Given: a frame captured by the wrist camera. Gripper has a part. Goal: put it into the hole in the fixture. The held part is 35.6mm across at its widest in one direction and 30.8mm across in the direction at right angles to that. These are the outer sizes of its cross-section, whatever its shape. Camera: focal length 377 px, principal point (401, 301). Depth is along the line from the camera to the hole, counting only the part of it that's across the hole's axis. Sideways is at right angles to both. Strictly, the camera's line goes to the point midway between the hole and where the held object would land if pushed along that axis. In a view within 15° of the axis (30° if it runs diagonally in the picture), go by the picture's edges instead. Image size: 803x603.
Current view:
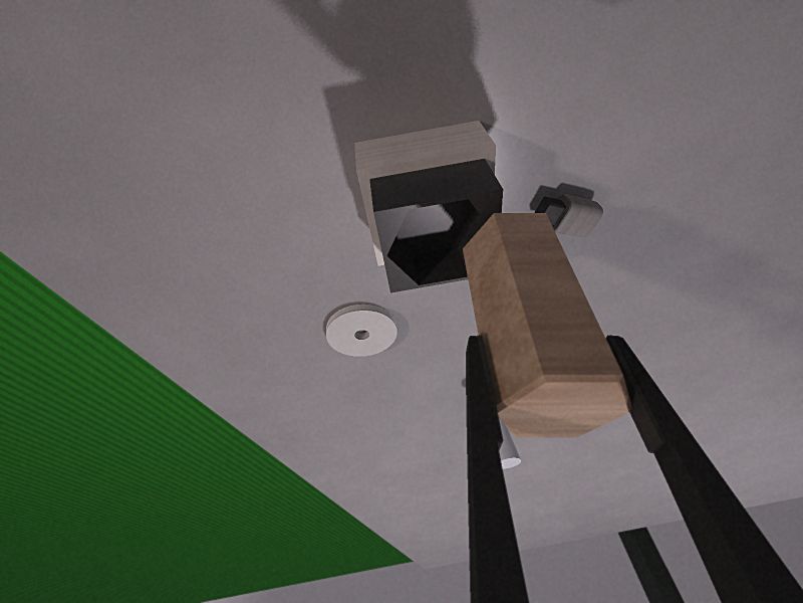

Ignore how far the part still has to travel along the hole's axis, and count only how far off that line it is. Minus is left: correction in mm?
-23.0 mm

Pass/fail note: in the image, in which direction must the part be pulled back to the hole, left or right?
Left

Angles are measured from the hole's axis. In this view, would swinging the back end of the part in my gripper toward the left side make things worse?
Yes

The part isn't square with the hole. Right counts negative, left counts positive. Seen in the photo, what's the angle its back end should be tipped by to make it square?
-6°

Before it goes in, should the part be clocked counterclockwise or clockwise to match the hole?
counterclockwise

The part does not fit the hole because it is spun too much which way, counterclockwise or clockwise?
clockwise

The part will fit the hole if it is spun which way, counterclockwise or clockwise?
counterclockwise

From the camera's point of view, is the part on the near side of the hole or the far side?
The far side.

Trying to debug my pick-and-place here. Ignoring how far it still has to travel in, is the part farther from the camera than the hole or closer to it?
Farther

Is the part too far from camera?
Yes
